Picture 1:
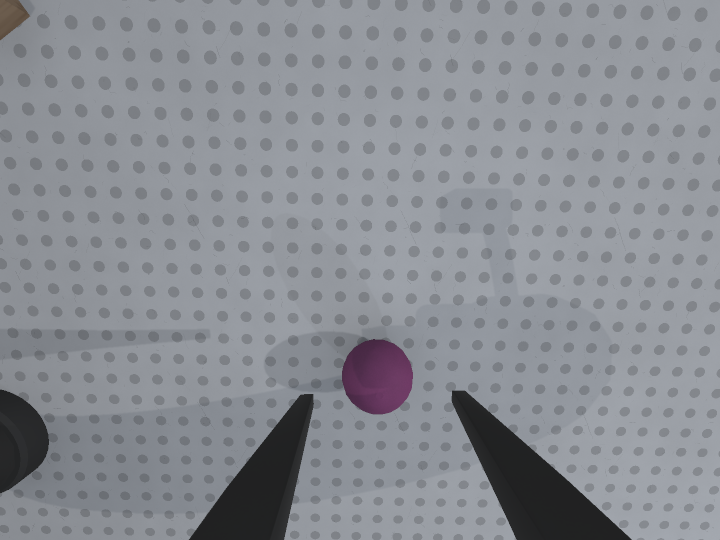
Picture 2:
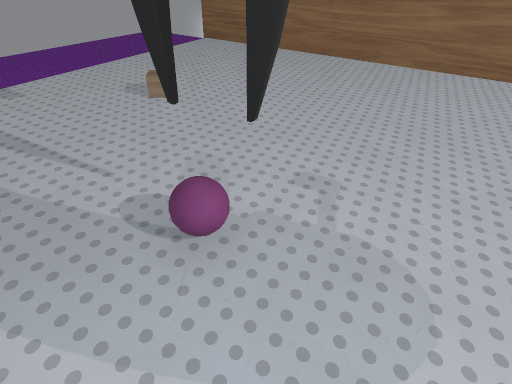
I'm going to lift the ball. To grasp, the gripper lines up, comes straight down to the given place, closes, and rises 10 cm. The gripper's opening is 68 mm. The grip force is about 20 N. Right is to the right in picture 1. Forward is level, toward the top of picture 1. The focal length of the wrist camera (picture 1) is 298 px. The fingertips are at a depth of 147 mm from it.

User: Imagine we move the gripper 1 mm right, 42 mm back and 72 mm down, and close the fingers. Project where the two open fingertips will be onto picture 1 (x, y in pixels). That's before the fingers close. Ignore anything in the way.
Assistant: (330, 393) and (420, 391)

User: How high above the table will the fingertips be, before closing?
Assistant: 32 mm

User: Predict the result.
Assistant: It's held firmly, and lifts cleanly.

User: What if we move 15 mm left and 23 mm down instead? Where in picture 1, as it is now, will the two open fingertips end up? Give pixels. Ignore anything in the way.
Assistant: (293, 375) and (413, 372)

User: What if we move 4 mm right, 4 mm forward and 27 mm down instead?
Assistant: (327, 365) and (445, 362)

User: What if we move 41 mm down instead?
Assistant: (323, 360) and (431, 358)

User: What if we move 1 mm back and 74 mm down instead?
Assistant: (328, 340) and (420, 338)
